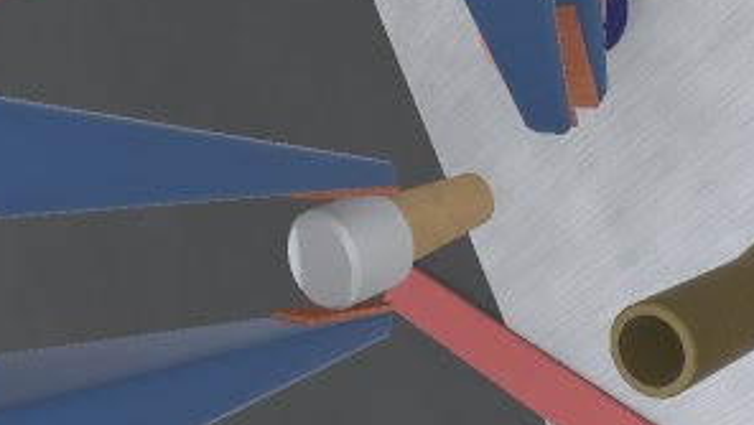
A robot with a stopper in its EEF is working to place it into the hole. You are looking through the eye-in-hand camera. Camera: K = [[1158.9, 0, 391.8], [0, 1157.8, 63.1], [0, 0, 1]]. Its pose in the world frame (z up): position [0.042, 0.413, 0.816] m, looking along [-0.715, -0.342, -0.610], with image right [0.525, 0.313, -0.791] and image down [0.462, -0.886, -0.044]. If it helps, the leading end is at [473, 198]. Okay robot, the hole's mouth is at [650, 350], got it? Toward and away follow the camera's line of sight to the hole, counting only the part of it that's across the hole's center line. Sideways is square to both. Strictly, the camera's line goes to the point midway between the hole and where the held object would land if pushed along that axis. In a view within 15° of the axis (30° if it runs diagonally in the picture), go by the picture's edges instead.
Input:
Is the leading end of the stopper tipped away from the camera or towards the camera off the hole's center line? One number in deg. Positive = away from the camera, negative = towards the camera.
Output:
-5
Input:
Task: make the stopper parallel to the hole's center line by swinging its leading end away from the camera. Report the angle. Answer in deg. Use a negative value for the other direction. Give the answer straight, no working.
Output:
+5
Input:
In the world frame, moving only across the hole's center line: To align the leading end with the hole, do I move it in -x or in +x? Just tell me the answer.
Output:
+x
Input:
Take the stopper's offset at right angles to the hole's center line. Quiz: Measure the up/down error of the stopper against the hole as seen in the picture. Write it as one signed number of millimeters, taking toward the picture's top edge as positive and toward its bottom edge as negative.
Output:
+32.2 mm
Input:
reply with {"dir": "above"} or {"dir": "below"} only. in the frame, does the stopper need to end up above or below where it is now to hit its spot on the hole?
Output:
{"dir": "below"}
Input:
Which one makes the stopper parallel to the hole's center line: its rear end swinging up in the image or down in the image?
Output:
Up
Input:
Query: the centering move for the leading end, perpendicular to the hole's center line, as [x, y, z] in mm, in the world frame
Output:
[36.7, -5.2, -8.4]
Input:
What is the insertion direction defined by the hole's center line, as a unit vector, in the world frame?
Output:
[-0.22, 0.00, -0.97]
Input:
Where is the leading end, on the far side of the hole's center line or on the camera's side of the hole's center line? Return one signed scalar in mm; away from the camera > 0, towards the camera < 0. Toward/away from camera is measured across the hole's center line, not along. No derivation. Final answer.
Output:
+20.1
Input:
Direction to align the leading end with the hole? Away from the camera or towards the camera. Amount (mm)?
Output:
Towards, 20.1 mm
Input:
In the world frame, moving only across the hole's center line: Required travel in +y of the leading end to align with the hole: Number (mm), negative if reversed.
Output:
-5.2
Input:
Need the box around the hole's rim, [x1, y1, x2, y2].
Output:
[618, 314, 684, 387]
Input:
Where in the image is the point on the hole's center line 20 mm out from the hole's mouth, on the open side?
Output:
[582, 385]
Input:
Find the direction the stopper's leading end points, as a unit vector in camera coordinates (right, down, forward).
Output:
[0.67, -0.17, 0.72]
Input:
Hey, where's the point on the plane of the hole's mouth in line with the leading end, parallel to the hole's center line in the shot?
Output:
[484, 195]
